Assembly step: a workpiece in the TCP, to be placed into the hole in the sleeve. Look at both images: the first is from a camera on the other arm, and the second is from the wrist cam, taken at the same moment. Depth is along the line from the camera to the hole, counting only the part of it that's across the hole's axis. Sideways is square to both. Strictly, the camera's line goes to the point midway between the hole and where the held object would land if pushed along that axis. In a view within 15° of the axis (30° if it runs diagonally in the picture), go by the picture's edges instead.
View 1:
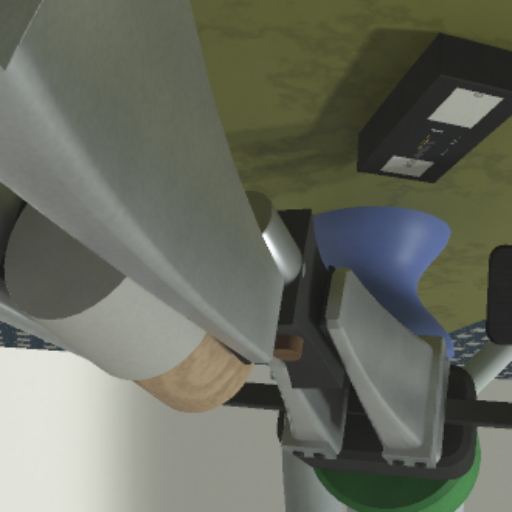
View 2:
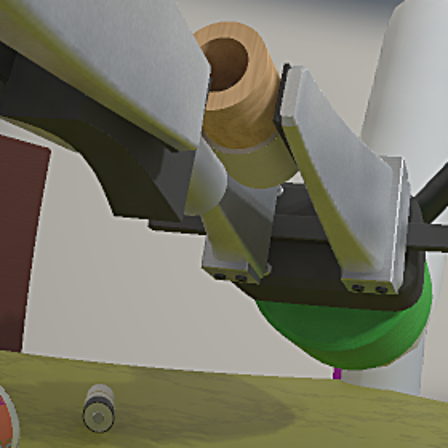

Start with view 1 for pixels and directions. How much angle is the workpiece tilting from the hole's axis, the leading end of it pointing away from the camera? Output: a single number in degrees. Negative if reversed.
0
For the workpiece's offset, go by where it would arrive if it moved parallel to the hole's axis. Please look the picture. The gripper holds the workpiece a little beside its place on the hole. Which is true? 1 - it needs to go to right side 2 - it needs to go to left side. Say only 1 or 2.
2
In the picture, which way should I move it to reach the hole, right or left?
left
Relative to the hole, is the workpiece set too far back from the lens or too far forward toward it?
Too far back from the lens, 20 mm.
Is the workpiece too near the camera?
No
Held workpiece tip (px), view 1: (241, 218)
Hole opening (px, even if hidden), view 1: (200, 352)
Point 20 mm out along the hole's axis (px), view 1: (240, 388)
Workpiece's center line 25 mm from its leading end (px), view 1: (278, 274)
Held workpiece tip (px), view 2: (196, 184)
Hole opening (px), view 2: (218, 64)
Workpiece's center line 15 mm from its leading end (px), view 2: (172, 156)
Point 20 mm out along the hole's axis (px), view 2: (192, 16)
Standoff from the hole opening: 2 mm
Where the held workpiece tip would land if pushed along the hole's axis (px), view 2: (199, 188)
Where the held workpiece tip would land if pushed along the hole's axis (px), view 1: (237, 213)
